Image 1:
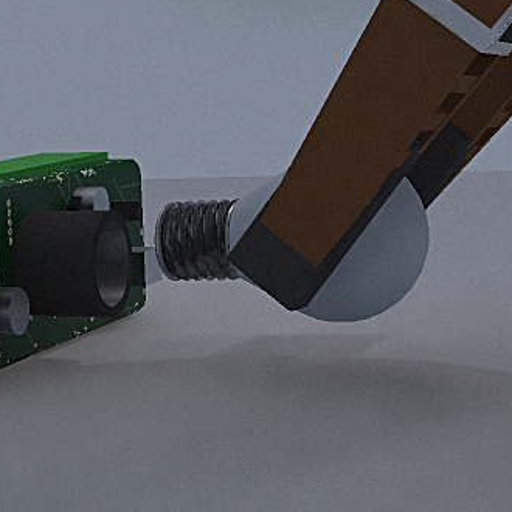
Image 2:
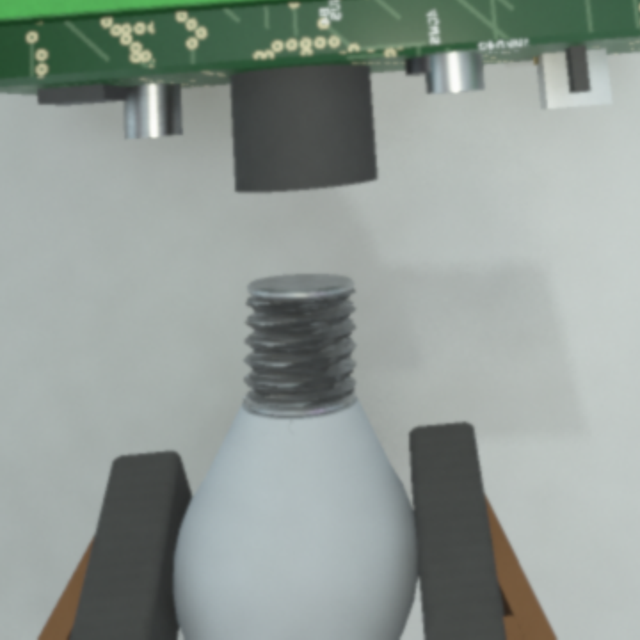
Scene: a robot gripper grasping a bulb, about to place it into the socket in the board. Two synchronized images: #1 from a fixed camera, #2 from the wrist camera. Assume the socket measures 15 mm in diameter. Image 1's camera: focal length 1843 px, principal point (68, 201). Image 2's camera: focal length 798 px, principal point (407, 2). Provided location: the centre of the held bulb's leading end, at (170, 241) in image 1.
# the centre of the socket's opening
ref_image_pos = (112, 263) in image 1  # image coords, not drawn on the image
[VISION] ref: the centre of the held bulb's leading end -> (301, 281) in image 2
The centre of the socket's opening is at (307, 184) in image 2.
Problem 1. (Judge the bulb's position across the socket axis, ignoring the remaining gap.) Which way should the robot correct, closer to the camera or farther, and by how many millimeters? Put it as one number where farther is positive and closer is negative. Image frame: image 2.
+3.9 mm
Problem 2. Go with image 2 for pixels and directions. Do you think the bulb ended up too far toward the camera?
Yes
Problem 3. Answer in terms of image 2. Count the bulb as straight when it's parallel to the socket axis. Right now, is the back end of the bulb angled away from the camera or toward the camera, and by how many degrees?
Toward the camera, 1.8 degrees
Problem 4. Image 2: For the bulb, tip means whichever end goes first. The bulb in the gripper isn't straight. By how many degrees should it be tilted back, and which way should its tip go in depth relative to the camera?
1.8°, tip toward the camera
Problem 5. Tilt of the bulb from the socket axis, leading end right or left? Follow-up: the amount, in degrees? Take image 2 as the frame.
Right, 3.8 degrees
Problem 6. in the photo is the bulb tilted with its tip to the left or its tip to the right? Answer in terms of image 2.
right
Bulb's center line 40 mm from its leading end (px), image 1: (392, 234)
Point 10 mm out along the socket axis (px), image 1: (165, 264)
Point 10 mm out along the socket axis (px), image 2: (311, 262)
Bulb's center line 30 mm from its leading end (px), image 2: (298, 545)
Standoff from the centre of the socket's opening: 11.5 mm
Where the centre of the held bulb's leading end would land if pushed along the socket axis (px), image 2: (296, 187)
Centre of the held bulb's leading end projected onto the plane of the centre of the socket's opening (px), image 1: (109, 241)
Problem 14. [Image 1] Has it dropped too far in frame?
No
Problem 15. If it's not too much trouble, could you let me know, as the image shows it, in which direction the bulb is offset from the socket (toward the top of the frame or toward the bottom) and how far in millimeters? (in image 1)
Toward the top of the frame, 3.9 mm
